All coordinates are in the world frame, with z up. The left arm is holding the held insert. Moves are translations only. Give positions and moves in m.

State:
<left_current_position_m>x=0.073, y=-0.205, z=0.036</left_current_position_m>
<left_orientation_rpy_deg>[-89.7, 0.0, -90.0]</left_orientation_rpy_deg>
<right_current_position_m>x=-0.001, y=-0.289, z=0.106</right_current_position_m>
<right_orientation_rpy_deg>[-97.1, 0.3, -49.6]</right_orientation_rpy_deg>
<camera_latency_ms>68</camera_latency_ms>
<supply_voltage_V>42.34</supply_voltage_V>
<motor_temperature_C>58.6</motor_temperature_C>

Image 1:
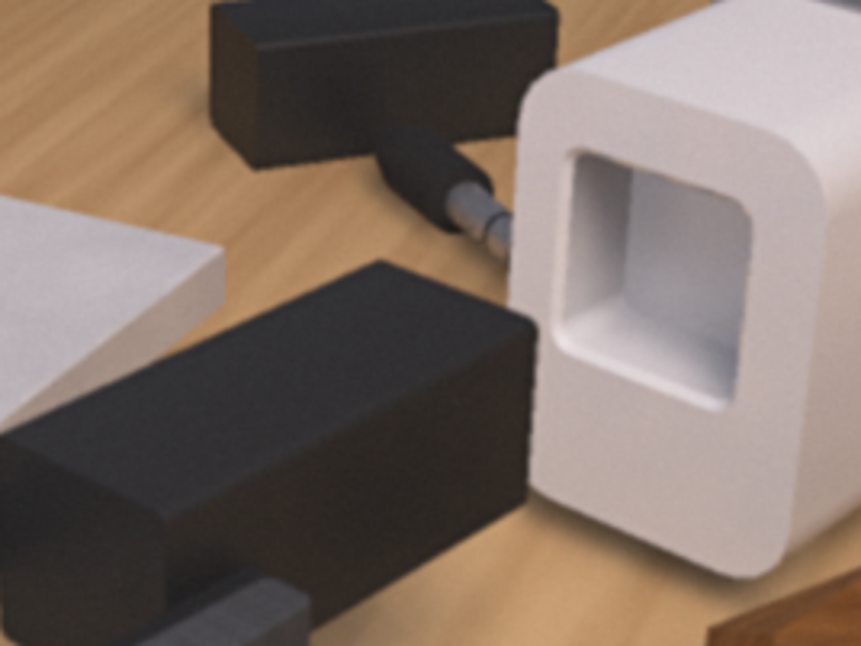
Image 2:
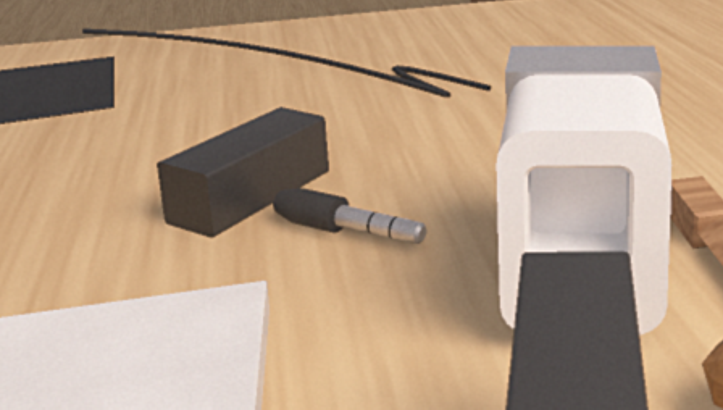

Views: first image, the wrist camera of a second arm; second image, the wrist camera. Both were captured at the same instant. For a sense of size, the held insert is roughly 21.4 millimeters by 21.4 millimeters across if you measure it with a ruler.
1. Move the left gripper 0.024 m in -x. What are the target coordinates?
x=0.049, y=-0.205, z=0.036
